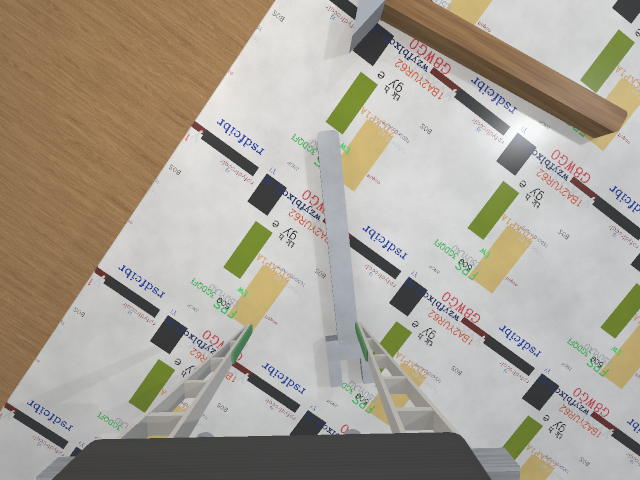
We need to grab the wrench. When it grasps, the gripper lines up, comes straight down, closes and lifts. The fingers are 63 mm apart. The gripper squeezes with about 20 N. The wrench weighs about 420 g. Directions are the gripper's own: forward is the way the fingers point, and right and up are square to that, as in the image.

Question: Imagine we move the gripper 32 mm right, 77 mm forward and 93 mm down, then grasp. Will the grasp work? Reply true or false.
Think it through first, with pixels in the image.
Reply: Open fingertips: (310, 389) and (377, 387)
Their height above the table: 3 mm
Way in: clear.
Between the pads: nothing. They close 4 mm to the side of it.
Answer: false

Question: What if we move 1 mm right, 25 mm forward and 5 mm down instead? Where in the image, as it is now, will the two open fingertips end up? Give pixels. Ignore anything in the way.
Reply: (263, 320) and (351, 318)

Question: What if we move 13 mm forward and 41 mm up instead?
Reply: (255, 258) and (351, 257)

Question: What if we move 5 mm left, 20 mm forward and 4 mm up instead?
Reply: (253, 311) and (344, 309)

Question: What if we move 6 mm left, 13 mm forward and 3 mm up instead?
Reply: (247, 315) and (342, 314)
